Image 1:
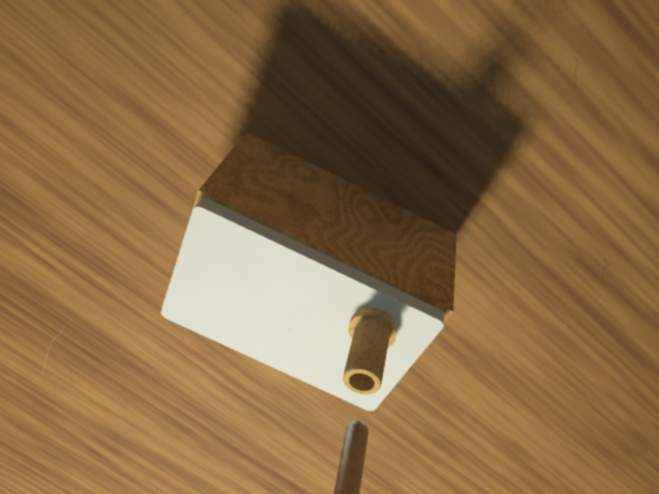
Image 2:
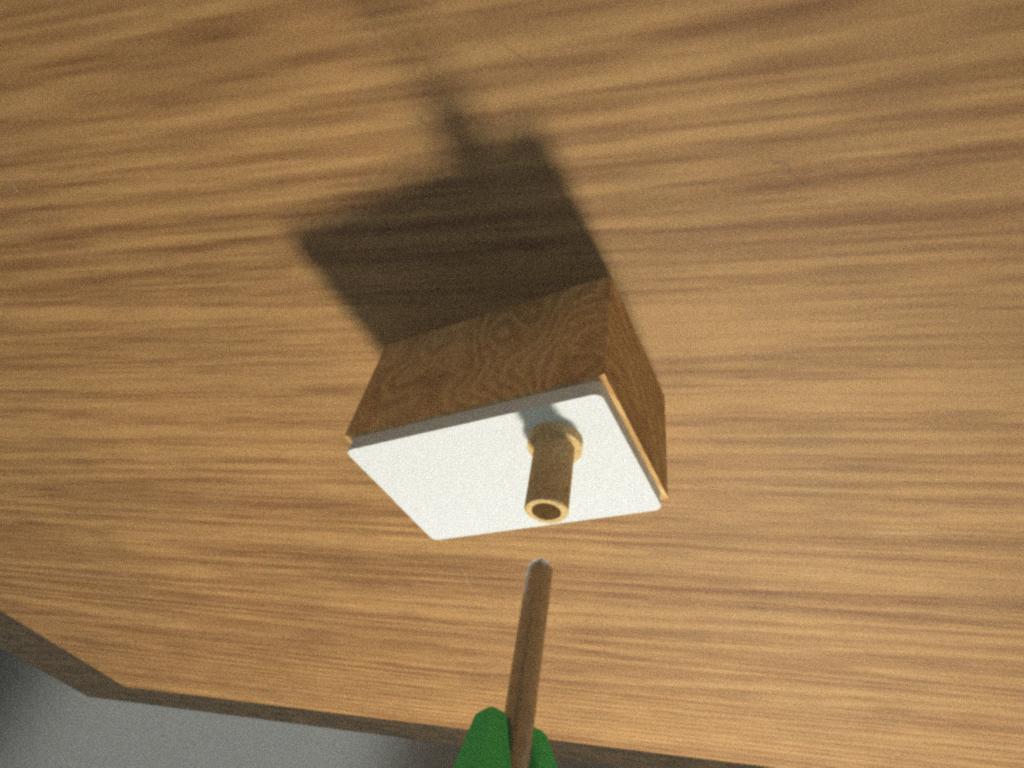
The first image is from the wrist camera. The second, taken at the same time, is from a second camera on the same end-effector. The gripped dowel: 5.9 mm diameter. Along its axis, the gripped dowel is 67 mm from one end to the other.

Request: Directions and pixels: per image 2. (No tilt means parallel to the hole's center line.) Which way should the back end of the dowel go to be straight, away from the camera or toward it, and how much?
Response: Away from the camera, 3 degrees.

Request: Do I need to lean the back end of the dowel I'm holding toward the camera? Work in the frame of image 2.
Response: No.

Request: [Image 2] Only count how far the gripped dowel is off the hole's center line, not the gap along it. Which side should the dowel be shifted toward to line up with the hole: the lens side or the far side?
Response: the far side

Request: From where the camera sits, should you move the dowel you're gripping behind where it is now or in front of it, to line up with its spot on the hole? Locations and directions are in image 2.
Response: Behind

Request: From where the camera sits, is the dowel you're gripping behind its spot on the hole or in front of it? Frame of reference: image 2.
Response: In front
